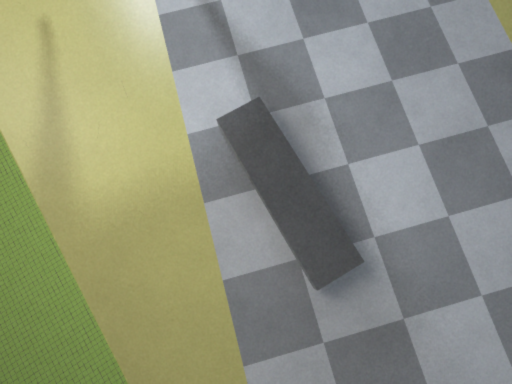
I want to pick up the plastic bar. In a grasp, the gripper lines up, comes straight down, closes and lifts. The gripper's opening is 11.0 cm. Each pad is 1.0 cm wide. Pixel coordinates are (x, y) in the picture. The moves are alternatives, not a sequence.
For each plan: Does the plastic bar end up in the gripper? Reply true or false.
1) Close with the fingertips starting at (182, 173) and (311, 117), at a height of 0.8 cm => true
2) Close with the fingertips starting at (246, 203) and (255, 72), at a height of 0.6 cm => false
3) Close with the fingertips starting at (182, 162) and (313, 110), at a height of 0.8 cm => true
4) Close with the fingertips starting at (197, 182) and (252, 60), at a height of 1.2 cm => false
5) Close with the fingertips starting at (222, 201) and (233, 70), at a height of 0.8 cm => false
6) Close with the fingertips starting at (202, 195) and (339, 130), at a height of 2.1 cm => false
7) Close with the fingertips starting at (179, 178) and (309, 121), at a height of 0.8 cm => true
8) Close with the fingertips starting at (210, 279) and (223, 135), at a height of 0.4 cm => false
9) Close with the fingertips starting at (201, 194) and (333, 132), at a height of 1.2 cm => true
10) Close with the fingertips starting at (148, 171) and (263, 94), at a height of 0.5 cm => true
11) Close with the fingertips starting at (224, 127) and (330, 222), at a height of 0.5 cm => false
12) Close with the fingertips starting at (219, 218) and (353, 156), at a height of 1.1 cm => true
